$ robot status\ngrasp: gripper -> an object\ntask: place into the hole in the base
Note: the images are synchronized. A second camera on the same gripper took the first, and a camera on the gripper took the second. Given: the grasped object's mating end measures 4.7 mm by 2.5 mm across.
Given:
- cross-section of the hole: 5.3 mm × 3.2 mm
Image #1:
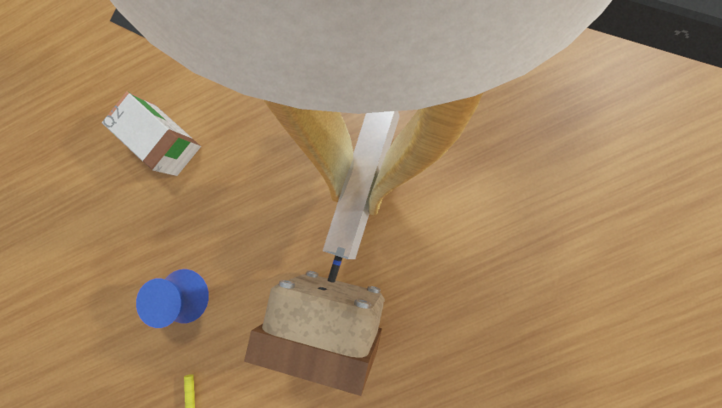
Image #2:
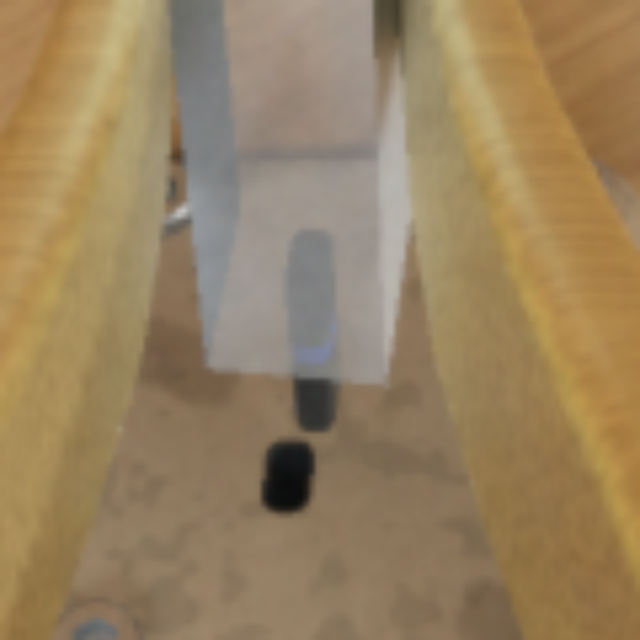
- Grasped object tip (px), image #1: [331, 281]
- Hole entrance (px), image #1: [322, 288]
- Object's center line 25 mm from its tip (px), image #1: [350, 220]
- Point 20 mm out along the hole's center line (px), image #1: [333, 237]
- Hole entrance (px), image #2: [288, 475]
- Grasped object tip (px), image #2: [318, 402]
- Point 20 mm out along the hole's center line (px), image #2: [242, 279]
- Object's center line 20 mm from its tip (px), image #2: [304, 187]
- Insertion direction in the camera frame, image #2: [0.13, 0.74, 0.66]
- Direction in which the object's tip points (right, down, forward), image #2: [0.05, 0.77, 0.63]
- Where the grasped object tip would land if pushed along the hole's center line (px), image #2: [323, 428]
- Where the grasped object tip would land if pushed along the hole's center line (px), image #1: [329, 288]

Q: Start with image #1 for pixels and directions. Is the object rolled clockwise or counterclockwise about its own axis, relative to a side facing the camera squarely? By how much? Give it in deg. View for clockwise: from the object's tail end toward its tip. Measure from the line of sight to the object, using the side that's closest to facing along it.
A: Unclear from this view: probably between 38 deg clockwise and 1 deg counterclockwise. A closer look or another angle would help.

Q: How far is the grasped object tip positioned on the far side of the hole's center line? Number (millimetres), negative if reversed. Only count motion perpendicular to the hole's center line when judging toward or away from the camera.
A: 3

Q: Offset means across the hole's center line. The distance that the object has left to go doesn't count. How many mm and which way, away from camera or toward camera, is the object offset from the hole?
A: 3 mm away from the camera.

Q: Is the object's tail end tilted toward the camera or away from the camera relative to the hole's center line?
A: Away

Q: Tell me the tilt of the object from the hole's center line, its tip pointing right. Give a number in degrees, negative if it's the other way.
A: -5

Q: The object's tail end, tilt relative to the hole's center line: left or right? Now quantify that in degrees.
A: 5 deg right

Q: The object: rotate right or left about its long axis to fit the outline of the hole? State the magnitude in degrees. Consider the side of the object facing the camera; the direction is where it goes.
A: 4 deg right

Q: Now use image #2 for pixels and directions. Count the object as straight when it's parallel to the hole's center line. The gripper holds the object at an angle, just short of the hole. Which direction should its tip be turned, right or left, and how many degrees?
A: Right, 5 degrees

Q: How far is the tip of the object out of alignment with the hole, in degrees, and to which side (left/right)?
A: 5 degrees, left
